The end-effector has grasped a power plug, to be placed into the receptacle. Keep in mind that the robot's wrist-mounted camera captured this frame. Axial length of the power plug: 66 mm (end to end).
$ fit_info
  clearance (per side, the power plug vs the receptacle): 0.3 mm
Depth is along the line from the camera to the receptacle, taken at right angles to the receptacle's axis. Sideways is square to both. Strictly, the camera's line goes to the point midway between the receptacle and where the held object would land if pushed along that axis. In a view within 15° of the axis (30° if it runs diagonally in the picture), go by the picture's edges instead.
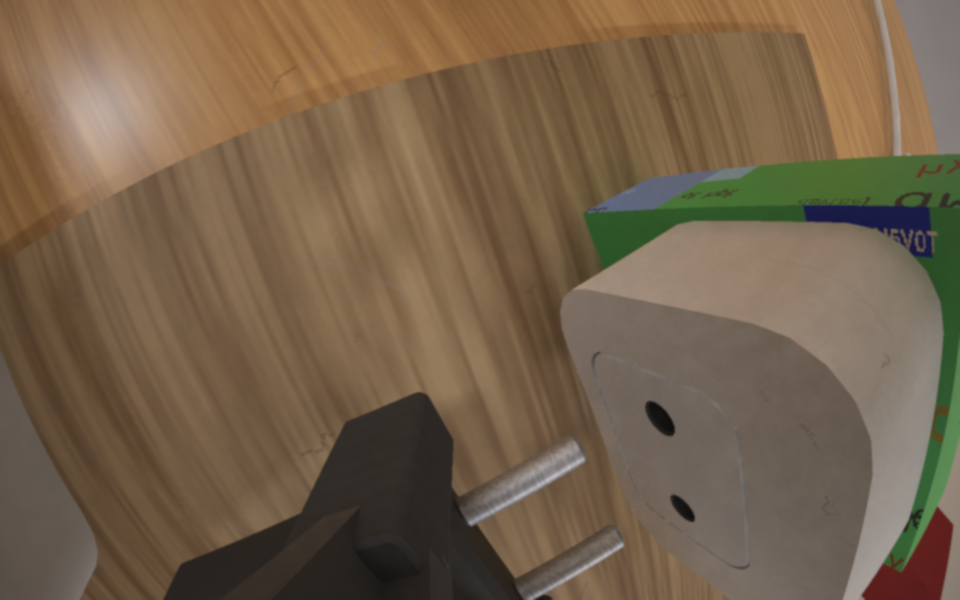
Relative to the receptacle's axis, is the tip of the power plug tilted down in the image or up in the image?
Down
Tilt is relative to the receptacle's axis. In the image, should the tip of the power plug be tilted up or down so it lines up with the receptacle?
up
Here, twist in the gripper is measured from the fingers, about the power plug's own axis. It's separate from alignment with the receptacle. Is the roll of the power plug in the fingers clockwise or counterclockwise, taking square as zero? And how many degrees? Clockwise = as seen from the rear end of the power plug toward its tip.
0 degrees
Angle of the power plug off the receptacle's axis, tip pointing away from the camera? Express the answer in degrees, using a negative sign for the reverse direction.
-5
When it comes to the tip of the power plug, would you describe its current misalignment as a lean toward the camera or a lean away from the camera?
Toward
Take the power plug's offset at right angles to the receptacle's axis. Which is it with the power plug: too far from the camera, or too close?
Too far from the camera, 3.4 mm.
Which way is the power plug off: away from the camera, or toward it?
away
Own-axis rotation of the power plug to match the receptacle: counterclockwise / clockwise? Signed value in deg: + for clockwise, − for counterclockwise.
4
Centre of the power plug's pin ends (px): (601, 494)
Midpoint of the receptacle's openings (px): (672, 467)
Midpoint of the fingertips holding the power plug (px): (469, 543)
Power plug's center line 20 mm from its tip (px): (478, 563)
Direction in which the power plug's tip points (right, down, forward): [0.87, -0.47, 0.14]
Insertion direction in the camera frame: [0.84, -0.47, 0.26]
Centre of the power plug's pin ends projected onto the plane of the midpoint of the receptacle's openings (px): (650, 455)
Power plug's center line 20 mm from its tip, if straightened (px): (483, 573)
